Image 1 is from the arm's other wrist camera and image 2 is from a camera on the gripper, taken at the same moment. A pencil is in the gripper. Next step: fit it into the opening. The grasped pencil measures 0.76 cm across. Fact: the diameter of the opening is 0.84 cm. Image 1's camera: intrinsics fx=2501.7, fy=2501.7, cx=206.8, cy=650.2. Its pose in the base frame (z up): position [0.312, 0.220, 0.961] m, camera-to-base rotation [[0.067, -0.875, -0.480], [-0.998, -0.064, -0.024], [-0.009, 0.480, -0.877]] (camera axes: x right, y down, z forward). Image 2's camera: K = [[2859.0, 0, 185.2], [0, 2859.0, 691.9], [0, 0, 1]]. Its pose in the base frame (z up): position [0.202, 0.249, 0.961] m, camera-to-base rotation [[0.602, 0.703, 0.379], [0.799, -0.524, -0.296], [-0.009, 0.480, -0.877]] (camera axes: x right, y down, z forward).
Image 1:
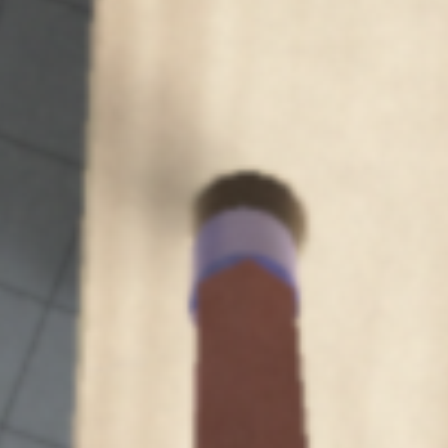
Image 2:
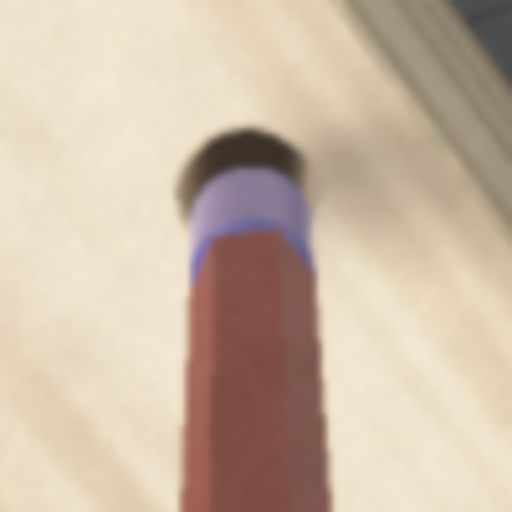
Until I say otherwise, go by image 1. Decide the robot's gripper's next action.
It's lined up and straight, so slide it straight in.
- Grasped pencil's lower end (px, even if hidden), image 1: [243, 255]
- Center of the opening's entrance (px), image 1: [247, 227]
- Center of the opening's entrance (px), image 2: [247, 194]
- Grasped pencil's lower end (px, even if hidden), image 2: [251, 221]
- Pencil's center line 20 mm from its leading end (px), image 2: [253, 344]
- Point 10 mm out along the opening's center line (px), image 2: [249, 248]
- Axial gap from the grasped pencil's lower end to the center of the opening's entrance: 6 mm
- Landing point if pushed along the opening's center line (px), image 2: [250, 190]
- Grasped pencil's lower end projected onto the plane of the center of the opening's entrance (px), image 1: [242, 228]
